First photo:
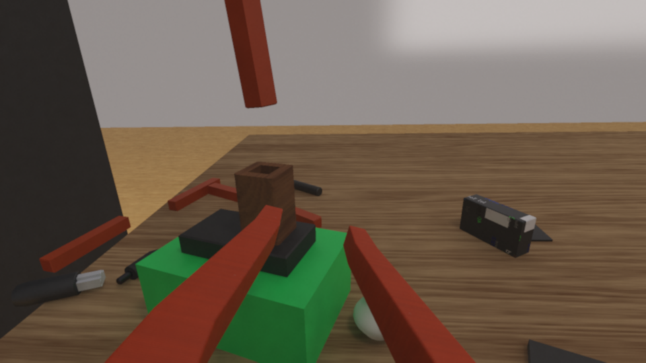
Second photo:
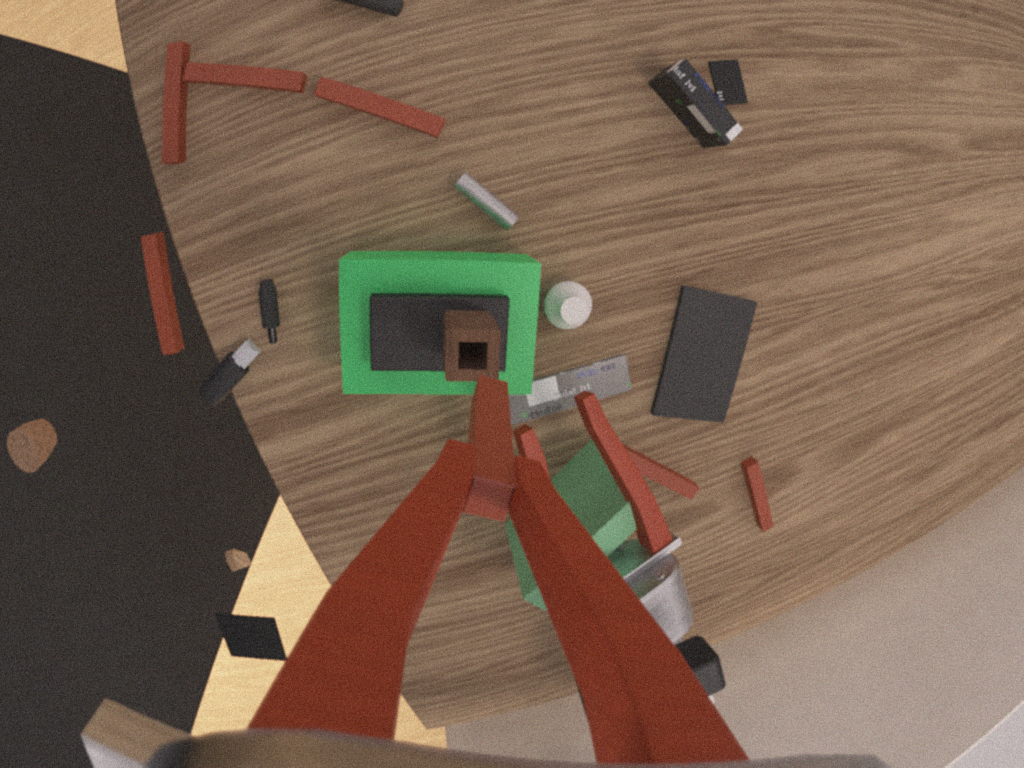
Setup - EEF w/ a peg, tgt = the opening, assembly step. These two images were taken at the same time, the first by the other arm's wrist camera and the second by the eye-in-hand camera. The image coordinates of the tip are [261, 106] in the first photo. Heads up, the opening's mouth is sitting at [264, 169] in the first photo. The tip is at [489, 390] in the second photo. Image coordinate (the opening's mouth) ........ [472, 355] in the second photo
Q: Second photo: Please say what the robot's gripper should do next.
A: Swing the peg's tail end 6.1° to the right, pivoting on its tip. Roll it 12.8° anticlockwise, as seen from its tail end. Shift the peg 3 mm to the left and 4 mm toward the viewer. Then push it straight in.
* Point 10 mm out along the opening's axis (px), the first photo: [263, 152]
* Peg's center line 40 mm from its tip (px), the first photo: [246, 20]
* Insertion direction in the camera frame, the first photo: [0.02, 0.94, 0.35]
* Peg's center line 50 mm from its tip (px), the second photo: [488, 449]
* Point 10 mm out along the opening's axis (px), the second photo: [474, 362]
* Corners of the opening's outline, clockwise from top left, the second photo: [458, 341], [488, 342], [486, 369], [457, 369]
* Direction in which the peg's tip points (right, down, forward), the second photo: [-0.02, -0.36, 0.93]
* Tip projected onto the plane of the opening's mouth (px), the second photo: [481, 363]
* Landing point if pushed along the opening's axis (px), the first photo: [267, 172]
